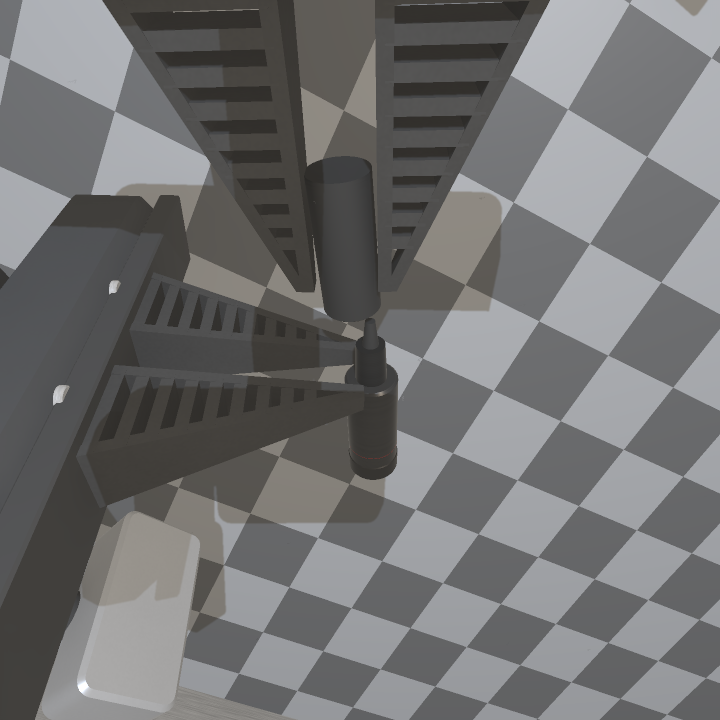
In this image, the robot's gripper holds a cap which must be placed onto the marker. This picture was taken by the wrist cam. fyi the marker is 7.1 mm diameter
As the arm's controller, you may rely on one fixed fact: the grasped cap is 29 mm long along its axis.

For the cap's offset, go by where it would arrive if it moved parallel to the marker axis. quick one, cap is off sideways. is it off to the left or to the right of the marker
to the left
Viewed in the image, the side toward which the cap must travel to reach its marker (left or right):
Right
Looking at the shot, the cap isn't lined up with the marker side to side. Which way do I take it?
Right
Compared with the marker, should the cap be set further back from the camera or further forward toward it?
Further forward
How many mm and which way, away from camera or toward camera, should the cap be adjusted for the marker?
2.5 mm toward the camera.
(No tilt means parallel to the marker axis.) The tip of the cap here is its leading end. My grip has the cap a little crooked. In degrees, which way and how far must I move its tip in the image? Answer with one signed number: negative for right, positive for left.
3°
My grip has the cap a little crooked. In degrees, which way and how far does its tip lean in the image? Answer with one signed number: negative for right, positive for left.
-3°
